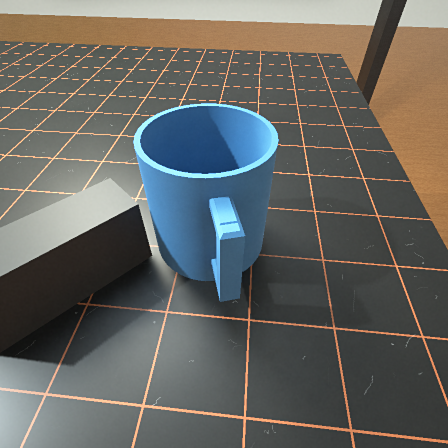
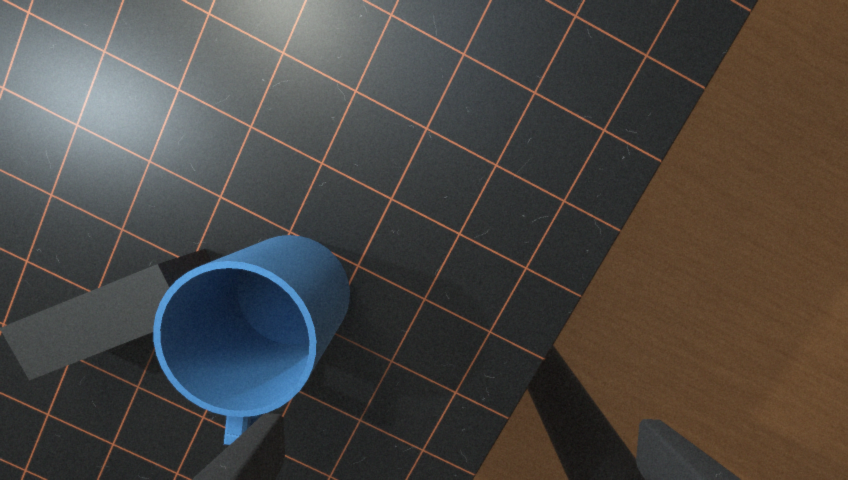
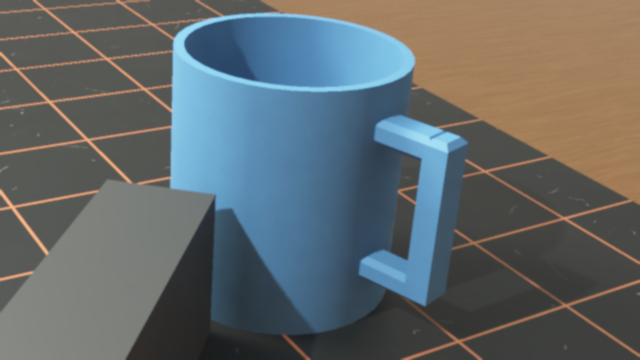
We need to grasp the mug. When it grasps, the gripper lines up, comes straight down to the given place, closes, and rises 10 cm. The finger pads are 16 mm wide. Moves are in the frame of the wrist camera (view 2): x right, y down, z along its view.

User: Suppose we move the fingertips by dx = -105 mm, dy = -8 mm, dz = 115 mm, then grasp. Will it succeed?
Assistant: Yes

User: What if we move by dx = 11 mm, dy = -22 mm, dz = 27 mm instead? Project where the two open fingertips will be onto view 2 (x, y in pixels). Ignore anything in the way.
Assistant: (338, 343) and (631, 346)

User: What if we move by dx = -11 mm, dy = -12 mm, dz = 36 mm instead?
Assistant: (285, 363) and (562, 367)

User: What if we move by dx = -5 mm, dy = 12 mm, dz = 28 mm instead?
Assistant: (294, 433) and (584, 437)

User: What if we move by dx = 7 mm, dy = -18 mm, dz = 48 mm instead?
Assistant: (338, 341) and (595, 344)

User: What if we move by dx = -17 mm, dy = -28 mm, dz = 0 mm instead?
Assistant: (229, 347) and (582, 351)

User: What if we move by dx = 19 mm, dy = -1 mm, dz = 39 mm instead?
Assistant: (362, 388) and (634, 392)
